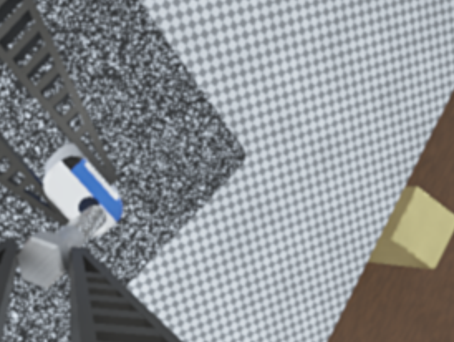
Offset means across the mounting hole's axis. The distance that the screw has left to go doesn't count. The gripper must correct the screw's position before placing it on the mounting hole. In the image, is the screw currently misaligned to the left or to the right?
To the right

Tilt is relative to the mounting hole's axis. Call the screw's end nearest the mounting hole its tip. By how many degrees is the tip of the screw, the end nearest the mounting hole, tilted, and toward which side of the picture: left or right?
20° to the right

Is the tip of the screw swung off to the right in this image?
Yes.

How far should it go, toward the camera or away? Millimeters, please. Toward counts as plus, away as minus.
+1.5 mm

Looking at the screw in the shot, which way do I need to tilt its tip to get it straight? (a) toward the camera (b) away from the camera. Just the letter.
a

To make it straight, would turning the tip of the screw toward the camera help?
Yes

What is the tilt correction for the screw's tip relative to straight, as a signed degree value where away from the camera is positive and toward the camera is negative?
-6°
